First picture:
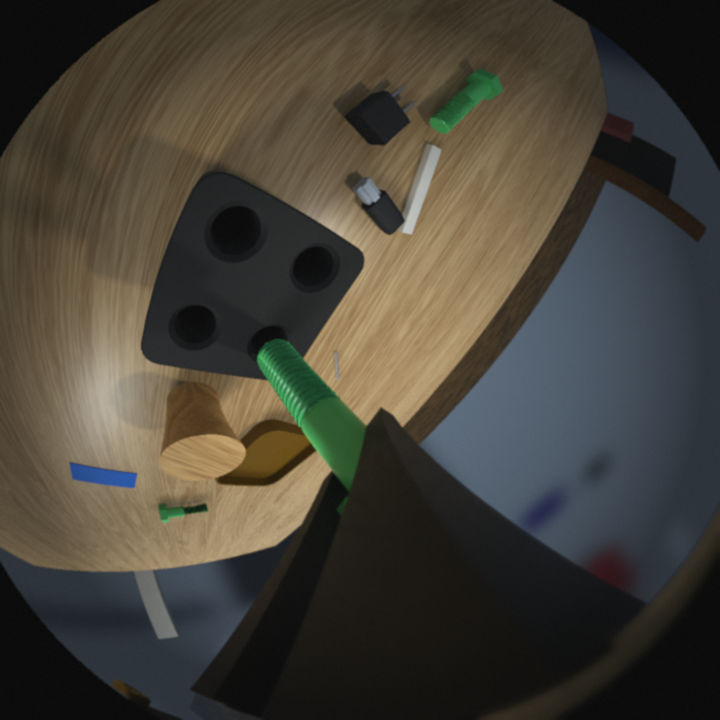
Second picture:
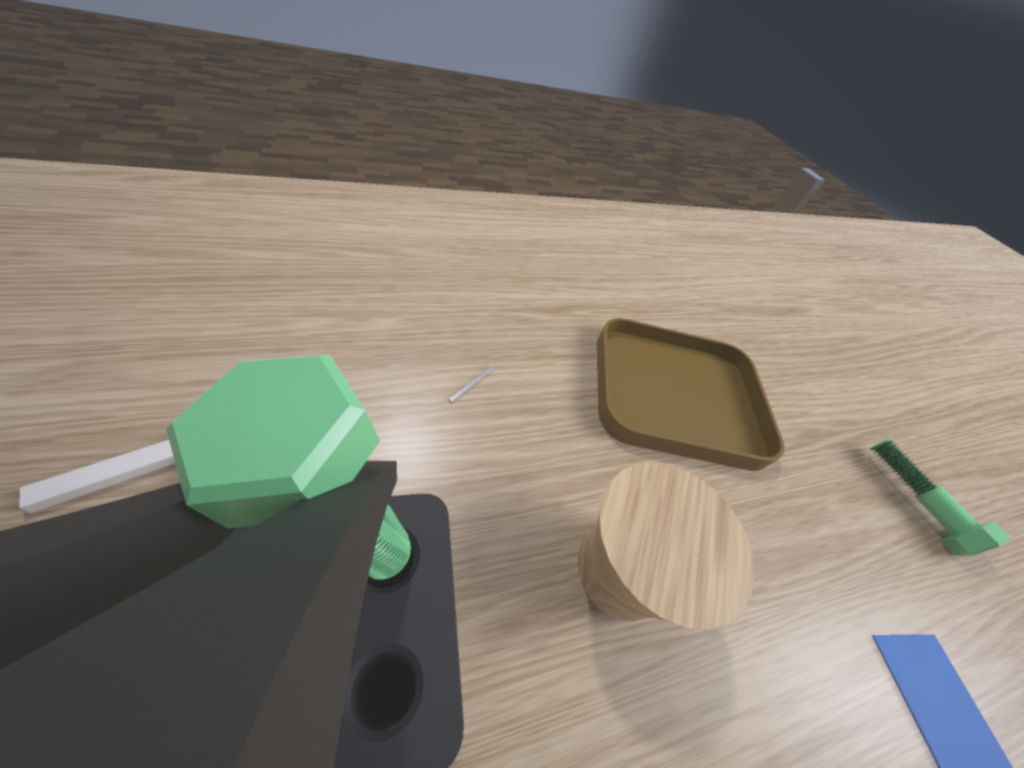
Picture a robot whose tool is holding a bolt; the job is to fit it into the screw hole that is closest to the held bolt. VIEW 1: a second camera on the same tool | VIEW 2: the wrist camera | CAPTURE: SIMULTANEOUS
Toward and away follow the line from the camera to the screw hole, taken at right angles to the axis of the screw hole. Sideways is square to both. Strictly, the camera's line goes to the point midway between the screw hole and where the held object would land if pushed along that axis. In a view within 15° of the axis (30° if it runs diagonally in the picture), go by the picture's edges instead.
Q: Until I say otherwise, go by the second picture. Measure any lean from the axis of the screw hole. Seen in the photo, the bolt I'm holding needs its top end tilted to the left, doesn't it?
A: No
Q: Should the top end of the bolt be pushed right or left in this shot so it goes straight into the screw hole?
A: Right.
